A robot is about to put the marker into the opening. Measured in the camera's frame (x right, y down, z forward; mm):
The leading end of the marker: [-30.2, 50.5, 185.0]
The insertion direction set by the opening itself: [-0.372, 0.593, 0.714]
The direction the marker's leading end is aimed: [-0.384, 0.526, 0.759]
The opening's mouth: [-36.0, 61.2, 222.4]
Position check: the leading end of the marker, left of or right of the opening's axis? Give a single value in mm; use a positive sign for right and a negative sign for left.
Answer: -7.9

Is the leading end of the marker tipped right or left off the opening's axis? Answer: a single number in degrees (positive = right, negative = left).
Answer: -0.8

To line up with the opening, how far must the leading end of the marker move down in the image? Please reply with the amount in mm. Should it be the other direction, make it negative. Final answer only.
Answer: -15.6

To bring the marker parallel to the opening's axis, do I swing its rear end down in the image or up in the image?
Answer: up
